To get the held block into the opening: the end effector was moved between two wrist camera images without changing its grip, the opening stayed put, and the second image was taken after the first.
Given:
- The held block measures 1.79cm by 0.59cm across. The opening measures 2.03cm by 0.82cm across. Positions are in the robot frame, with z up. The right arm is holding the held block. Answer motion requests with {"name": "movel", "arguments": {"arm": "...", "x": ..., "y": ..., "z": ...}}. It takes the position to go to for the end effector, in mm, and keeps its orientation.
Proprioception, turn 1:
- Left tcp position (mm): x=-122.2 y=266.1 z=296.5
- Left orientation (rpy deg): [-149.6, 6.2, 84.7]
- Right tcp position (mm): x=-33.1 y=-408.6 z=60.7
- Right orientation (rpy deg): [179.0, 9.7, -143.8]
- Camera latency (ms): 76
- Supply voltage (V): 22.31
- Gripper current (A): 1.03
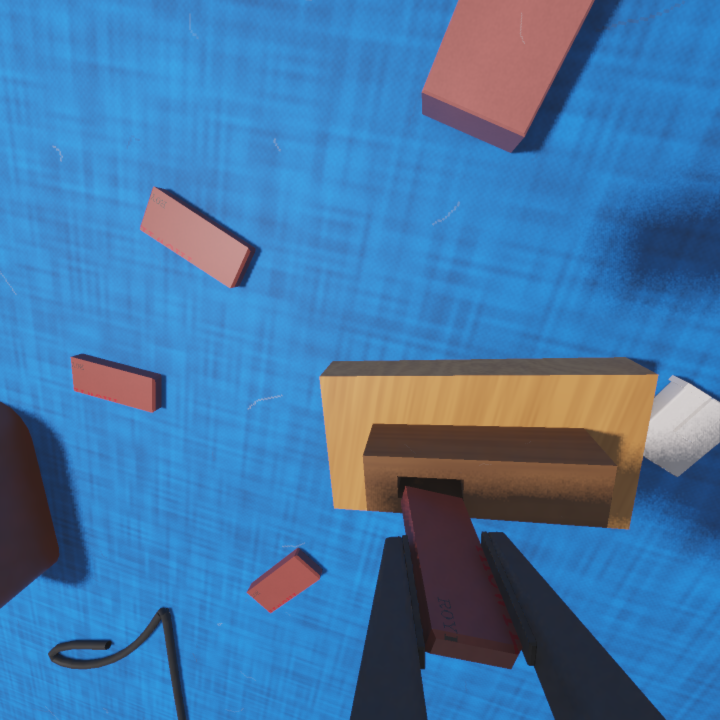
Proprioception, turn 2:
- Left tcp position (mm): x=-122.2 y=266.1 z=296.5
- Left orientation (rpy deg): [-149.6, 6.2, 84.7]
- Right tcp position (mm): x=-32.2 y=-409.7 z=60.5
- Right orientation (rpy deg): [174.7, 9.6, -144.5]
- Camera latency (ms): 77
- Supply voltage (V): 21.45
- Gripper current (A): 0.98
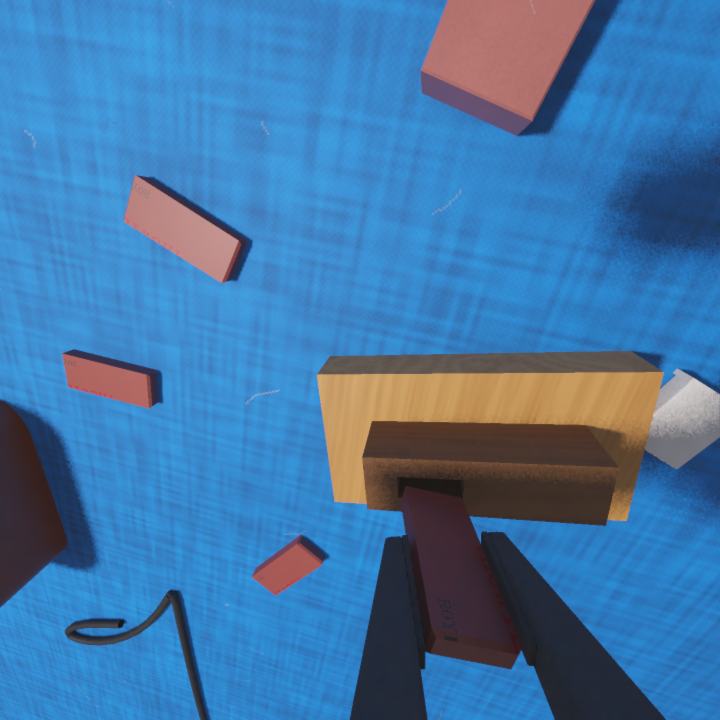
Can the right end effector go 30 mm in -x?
{"name": "movel", "arguments": {"arm": "right", "x": -62.2, "y": -409.7, "z": 60.5}}
